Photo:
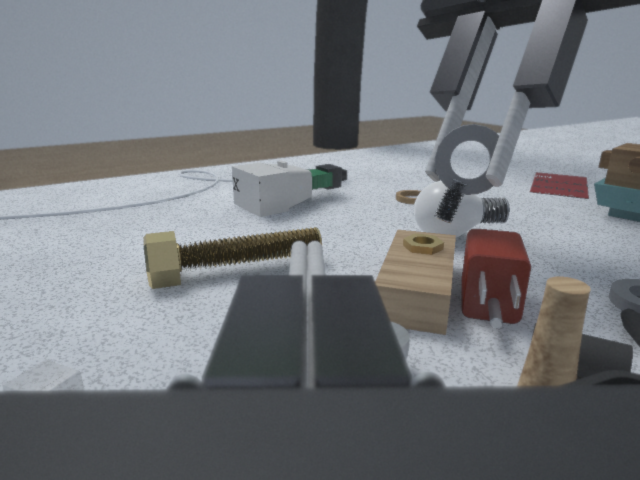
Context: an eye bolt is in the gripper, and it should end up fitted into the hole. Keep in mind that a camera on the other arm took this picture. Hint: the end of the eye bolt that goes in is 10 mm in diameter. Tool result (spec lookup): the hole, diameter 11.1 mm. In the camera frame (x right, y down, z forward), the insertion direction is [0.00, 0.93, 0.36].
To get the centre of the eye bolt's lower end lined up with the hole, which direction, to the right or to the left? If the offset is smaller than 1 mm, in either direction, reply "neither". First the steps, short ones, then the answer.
Leading end at (442, 219), hole at (423, 240)
Gap along the axis ≈ 13.3 mm
Pushed straight in, it lands at (439, 244)
Its miss has a component of 16.6 px to the right
Scale that way ≈ 2.03 px/mm
Offset = 16.6 / 2.03 = 8.2 mm
So: Left

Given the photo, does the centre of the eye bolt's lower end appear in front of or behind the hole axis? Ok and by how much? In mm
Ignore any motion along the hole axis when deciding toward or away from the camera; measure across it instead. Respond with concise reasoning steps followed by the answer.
Leading end at (442, 219), hole at (423, 240)
Gap along the axis ≈ 13.3 mm
Pushed straight in, it lands at (439, 244)
Its miss has a component of 2.9 px toward the viewer
Scale that way ≈ 0.7 px/mm
Offset = 2.9 / 0.7 = 4.1 mm
So: 4.1 mm in front

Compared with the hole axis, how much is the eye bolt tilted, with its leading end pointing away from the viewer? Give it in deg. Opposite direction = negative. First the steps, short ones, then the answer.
If it were straight, the eye bolt would be seen about 72° from end-on
It's seen about 83° from end-on
Its rear end leans 83 - 72 = 11° away from the viewer, so its leading end points toward the viewer
So: -11

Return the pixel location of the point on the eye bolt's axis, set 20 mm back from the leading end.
(460, 181)

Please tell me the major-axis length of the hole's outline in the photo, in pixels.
22

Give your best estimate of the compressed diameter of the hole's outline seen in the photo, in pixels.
8

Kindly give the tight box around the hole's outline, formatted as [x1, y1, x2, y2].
[412, 236, 434, 244]

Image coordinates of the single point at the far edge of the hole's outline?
(424, 236)

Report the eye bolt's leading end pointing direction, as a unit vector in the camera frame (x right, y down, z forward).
[-0.36, 0.90, 0.26]

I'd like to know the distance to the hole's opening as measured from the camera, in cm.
24.6 cm

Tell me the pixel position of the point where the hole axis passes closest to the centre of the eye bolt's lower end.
(425, 215)

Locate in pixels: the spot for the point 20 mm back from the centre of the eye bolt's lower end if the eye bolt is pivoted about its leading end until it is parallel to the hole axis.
(446, 179)

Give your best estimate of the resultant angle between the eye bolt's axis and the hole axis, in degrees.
21
